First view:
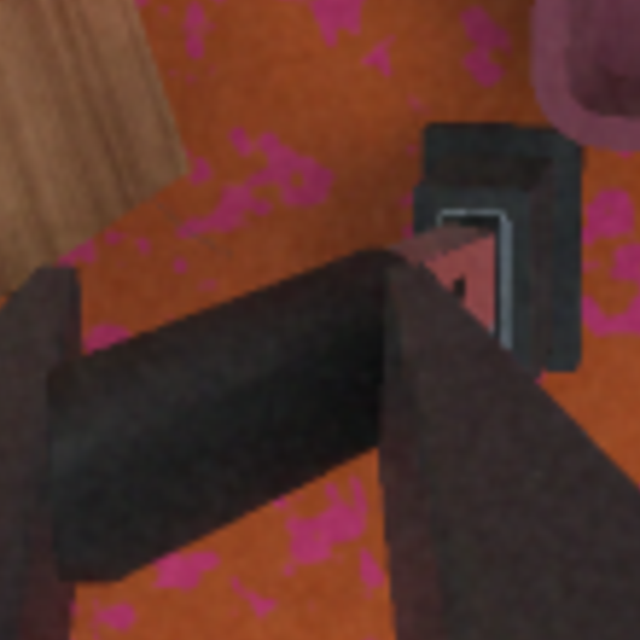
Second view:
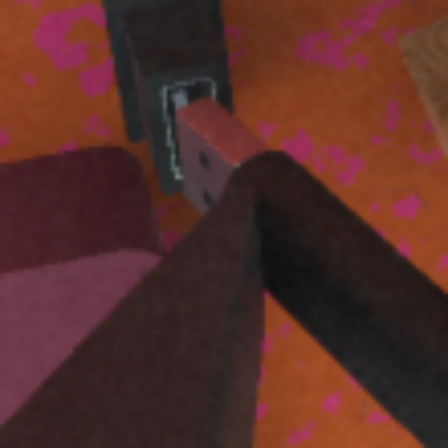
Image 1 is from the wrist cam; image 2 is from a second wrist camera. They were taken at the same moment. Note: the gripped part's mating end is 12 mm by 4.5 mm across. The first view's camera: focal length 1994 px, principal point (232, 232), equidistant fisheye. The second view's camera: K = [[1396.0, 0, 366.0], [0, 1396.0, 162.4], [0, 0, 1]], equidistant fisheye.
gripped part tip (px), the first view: (469, 302)
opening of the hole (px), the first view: (472, 293)
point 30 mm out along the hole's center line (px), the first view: (388, 417)
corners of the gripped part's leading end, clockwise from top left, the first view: (447, 222), (497, 231), (492, 381), (442, 370)
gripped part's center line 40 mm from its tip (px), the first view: (136, 451)
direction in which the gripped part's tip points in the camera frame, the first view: [0.60, -0.20, 0.77]
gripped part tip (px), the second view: (196, 145)
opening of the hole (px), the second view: (193, 129)
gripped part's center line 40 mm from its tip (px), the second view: (431, 367)
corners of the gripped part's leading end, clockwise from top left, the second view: (173, 108), (209, 92), (217, 179), (183, 195)
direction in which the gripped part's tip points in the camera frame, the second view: [-0.60, -0.51, 0.61]
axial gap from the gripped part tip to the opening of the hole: 2.7 mm
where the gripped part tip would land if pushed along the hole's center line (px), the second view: (191, 130)
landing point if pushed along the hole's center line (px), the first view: (476, 292)

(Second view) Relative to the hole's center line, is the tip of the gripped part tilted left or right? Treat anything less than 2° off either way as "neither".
left

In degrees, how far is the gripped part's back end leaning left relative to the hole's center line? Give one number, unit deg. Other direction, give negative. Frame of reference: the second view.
-20
